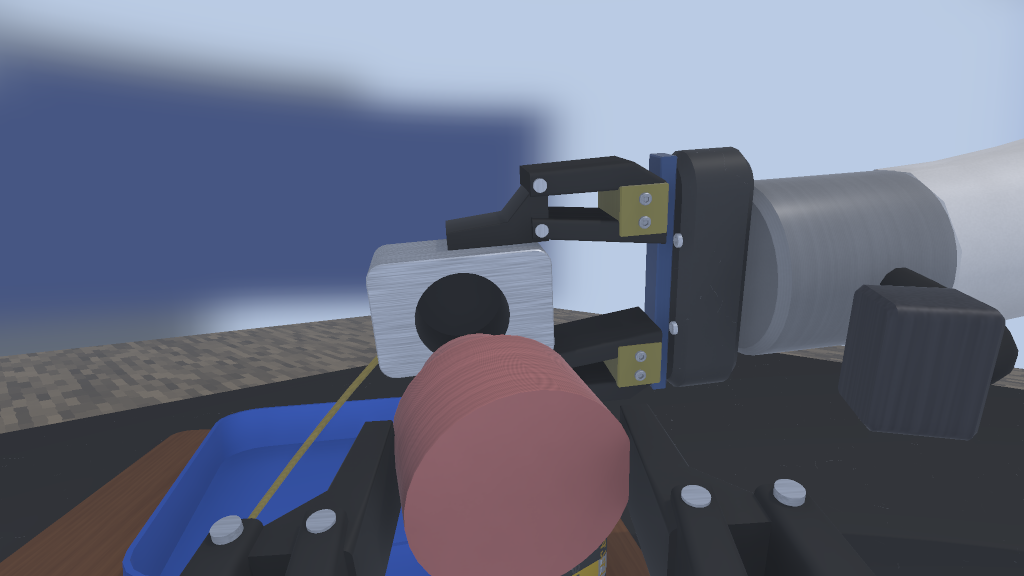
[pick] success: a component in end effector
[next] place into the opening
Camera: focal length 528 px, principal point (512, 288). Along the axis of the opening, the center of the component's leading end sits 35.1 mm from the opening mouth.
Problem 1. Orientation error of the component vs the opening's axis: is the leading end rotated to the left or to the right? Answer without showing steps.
left
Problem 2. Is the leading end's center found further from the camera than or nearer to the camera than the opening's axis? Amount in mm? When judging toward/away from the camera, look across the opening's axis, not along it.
5 mm further
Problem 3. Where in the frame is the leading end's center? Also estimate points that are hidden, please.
(472, 384)
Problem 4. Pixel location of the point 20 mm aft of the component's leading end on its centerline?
(490, 422)
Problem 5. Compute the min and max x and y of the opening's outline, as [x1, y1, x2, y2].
[414, 272, 509, 360]
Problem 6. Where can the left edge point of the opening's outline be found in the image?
(415, 326)
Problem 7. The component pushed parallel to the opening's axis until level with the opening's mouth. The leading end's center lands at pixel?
(463, 332)
